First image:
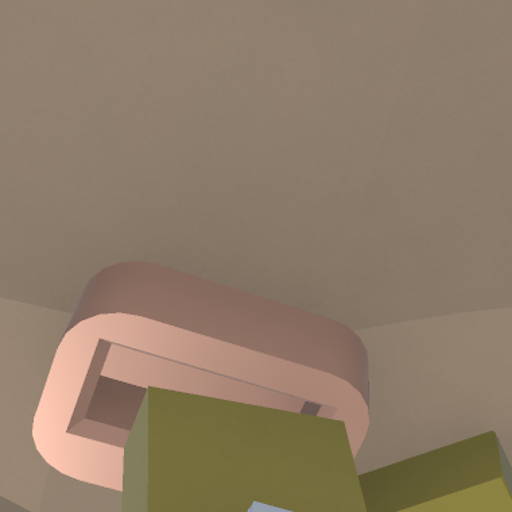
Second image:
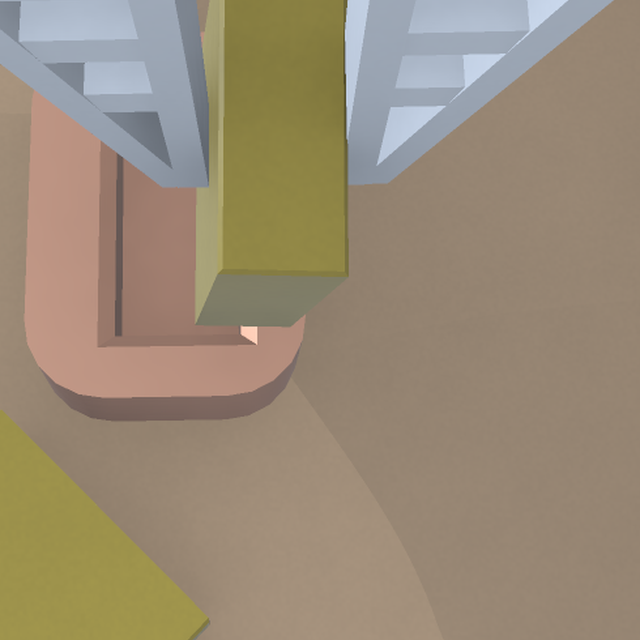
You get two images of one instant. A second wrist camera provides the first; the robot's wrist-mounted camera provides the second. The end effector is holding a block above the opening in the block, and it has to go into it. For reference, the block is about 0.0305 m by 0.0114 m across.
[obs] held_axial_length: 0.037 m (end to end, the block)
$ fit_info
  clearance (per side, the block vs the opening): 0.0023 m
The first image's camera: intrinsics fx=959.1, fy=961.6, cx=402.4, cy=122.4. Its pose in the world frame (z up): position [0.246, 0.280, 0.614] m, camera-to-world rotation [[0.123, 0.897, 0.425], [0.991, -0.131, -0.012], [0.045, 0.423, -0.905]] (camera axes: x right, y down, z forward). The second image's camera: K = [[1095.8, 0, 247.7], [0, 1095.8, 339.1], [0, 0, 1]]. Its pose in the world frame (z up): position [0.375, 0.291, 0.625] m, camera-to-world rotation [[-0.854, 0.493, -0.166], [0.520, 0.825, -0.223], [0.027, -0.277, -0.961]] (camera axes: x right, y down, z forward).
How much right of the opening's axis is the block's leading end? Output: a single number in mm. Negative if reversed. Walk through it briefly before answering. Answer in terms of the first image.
Leading end at (236, 432), opening at (201, 420)
Gap along the axis ≈ 9.5 mm
Pushed straight in, it lands at (243, 389)
Its miss has a component of 35.4 px right
Scale that way ≈ 6.29 px/mm
Offset = 35.4 / 6.29 = 5.6 mm
Answer: 5.6
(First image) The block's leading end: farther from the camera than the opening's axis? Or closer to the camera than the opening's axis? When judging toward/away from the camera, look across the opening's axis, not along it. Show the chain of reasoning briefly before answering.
The first image: leading end at (236, 432), opening at (201, 420)
The second image: leading end at (243, 201), opening at (176, 201)
Let g be the gap along the axis, d the offset away from the first image's camera, and s the offset to the right in the first image
s ≈ 5.6 mm
In the first image it looks 0.9 mm out along the axis: 0.68 g + 0.73 d - 0.02 s = 0.9
In the second image it looks 8.0 mm across the axis (right is positive): -0.99 d + 0.1 s = 8.0
Solving: g = 9.6 mm, d = -7.5 mm
Answer: closer
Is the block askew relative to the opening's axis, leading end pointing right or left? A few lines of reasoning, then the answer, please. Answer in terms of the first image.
Leading end at (236, 432)
10 mm back along its center line: (242, 481)
If it were straight, that would be at (228, 482)
The difference has a component of 13.0 px right
At about 7.13 px/mm, that's 13.0 / 7.13 = 1.8 mm
Its tail end leans asin(1.8 / 10) = 10° that way, so its leading end points left
Answer: left
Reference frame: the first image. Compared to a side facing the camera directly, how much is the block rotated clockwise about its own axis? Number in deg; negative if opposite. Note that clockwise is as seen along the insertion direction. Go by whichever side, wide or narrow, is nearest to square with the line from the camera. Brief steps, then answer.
Across its leading end, its midline runs from (138, 415) to (327, 447)
Square to the camera, that would run from (134, 449) to (334, 415)
So it's rolled about 25° clockwise
Answer: 25
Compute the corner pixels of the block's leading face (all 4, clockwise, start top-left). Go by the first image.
(150, 386), (339, 421), (314, 473), (127, 443)
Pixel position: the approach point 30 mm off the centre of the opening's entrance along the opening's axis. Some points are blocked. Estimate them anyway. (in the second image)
(166, 86)
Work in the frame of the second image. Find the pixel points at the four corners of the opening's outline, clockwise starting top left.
(116, 81), (235, 80), (241, 329), (113, 331)
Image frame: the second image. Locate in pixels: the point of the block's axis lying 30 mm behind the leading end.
(274, 127)
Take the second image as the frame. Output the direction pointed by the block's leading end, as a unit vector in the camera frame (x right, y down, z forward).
[-0.10, 0.11, 0.99]
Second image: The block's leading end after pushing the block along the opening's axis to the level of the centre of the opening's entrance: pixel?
(241, 230)
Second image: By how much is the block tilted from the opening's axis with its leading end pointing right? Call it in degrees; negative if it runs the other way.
-4
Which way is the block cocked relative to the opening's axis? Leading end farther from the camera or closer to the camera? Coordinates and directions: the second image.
farther
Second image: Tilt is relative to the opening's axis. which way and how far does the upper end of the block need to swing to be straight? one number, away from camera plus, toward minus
+10°
